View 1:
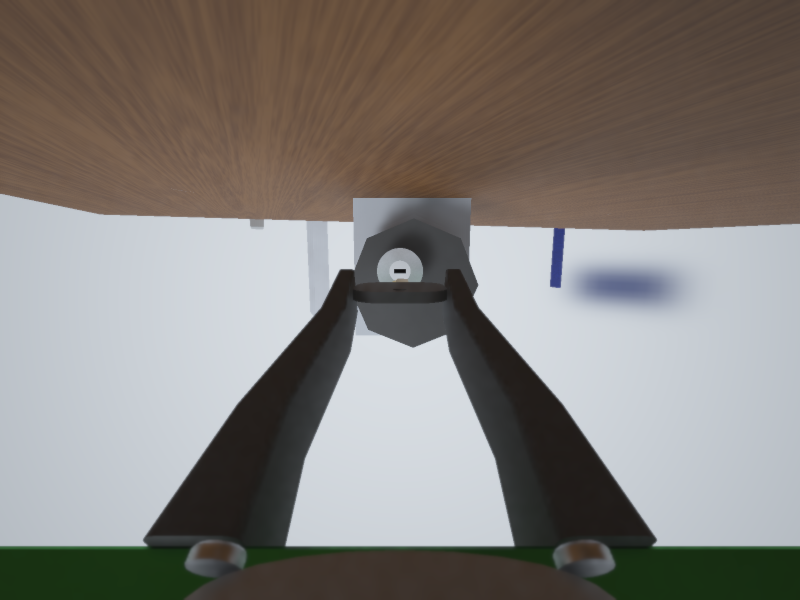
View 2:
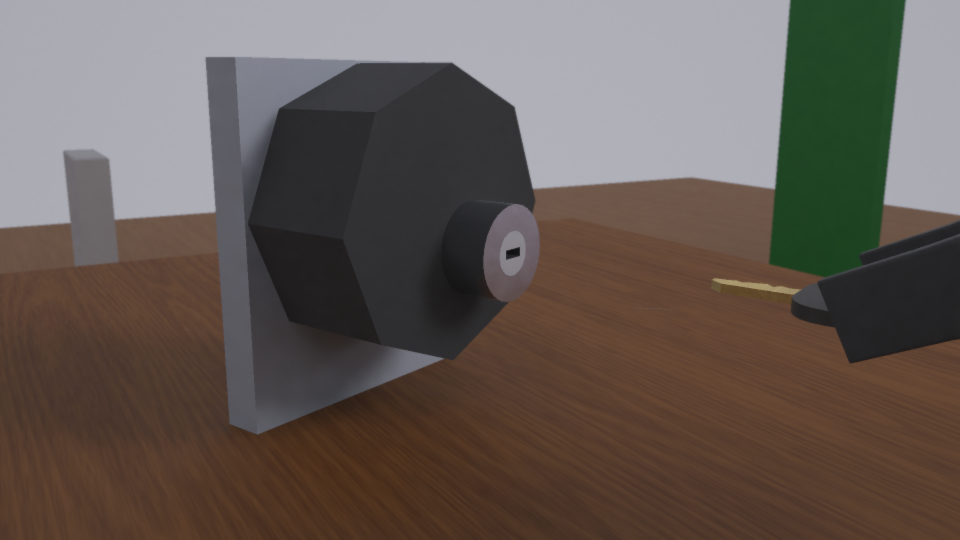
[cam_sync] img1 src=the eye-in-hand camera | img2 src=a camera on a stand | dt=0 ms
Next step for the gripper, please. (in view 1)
It's lined up and straight, so push it straight in.
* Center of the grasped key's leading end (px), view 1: [399, 281]
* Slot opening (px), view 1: [400, 271]
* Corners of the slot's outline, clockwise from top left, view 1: [394, 269], [405, 269], [405, 273], [394, 273]
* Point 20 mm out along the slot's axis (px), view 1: [400, 274]
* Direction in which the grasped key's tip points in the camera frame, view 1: [0.00, -0.15, 0.99]
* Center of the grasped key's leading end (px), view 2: [713, 283]
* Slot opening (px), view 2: [512, 253]
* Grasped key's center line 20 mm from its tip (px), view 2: [801, 297]
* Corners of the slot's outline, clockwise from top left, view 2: [505, 250], [519, 246], [519, 256], [505, 260]
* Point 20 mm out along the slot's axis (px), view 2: [577, 263]
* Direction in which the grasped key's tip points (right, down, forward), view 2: [-0.81, -0.14, 0.58]
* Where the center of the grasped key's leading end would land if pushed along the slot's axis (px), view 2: [512, 253]
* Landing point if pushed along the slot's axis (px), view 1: [400, 271]
